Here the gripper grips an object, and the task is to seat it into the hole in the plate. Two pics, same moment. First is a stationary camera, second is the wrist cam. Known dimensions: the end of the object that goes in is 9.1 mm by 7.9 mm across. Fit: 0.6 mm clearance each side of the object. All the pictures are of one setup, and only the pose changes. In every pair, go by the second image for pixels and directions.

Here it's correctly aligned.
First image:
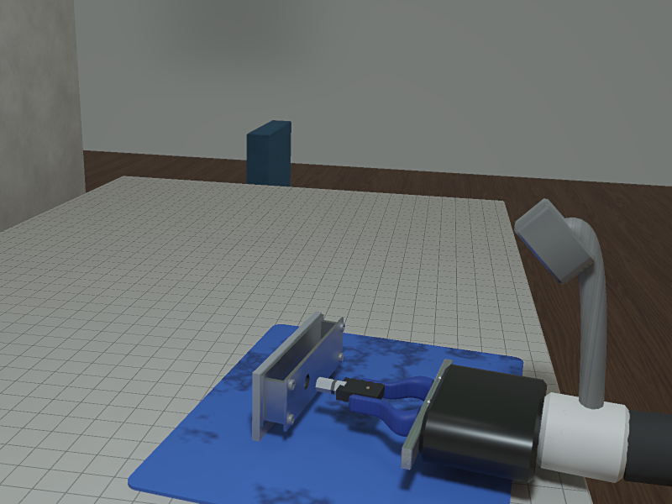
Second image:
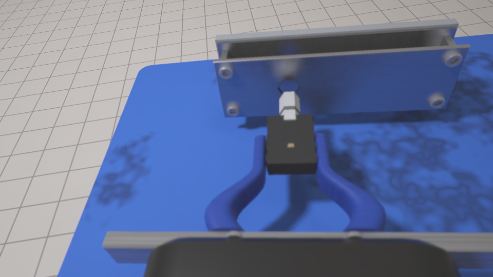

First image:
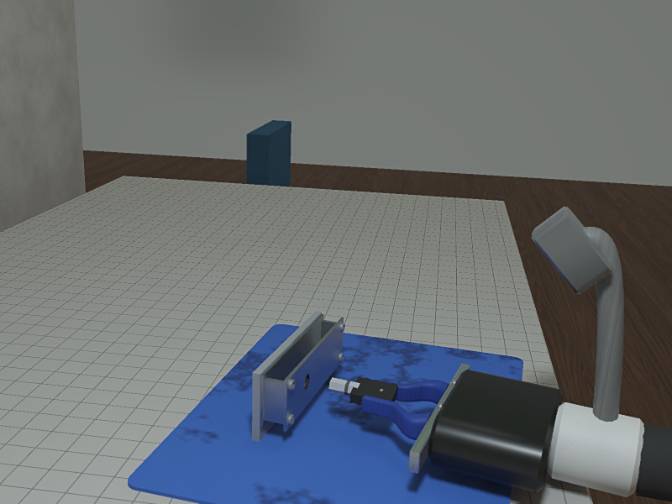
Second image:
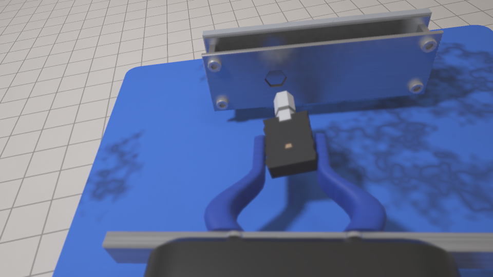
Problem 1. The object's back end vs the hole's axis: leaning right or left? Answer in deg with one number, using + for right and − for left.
0.7

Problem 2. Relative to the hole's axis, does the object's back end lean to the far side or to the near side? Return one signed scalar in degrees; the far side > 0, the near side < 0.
1.9

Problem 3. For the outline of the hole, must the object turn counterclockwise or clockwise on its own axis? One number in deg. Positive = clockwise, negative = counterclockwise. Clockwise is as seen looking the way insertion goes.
10.5

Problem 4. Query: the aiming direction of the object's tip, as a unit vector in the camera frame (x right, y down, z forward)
[-0.01, -0.72, 0.69]

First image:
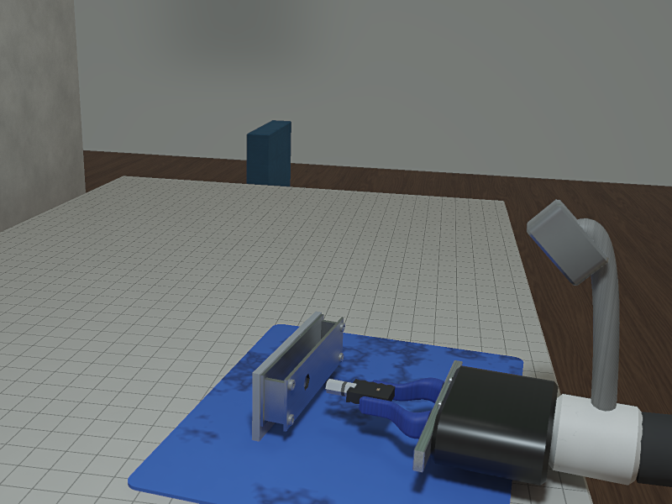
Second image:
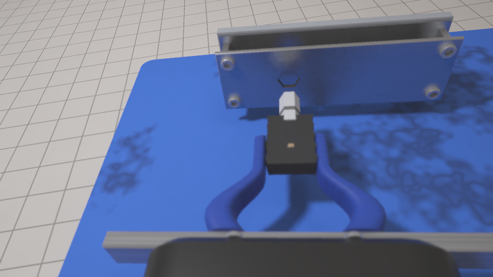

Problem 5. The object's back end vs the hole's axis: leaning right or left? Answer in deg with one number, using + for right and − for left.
0.0

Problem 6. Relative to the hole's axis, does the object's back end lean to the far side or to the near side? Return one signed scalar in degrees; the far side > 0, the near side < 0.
-0.1

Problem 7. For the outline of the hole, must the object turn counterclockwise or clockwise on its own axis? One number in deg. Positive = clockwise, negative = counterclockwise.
0.0

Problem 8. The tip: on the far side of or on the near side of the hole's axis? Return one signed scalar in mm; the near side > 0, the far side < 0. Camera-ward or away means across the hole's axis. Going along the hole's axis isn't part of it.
0.0

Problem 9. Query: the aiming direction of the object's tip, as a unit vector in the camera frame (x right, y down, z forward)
[0.07, -0.72, 0.69]

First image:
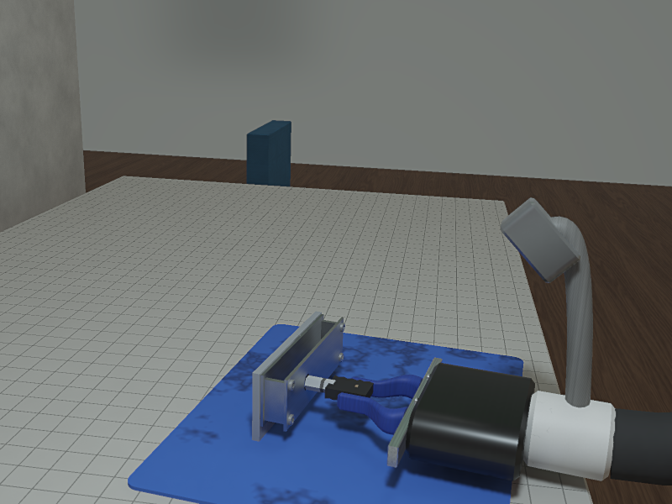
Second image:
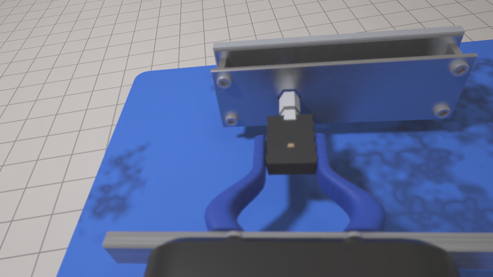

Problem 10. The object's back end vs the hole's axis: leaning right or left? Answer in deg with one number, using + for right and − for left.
-0.2

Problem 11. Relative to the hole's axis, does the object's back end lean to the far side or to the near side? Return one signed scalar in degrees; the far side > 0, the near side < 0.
0.0

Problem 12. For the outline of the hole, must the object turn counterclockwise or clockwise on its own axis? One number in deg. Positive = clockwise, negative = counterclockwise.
0.0

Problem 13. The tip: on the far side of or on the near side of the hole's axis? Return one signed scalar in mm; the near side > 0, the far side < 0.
-0.3

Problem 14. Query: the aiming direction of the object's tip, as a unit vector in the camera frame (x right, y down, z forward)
[0.07, -0.72, 0.69]

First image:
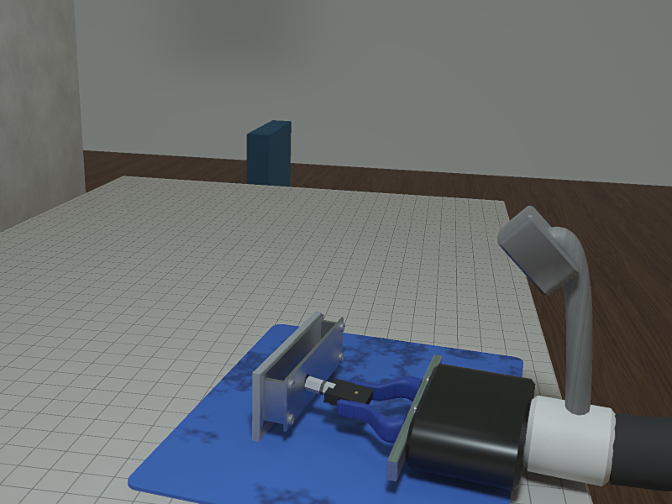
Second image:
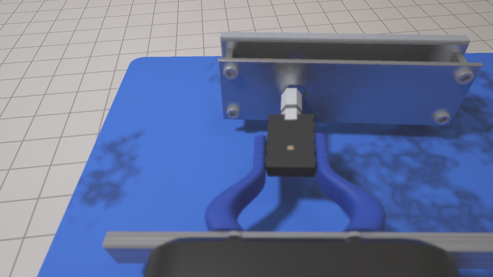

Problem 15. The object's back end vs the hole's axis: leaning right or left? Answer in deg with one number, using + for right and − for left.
-2.2

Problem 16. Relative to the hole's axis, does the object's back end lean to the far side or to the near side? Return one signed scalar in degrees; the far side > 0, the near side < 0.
5.7

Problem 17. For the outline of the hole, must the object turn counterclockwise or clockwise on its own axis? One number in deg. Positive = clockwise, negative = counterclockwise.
5.2

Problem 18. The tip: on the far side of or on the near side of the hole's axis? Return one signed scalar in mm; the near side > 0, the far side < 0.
0.2

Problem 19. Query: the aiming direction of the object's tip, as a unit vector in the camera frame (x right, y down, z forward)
[0.09, -0.79, 0.61]
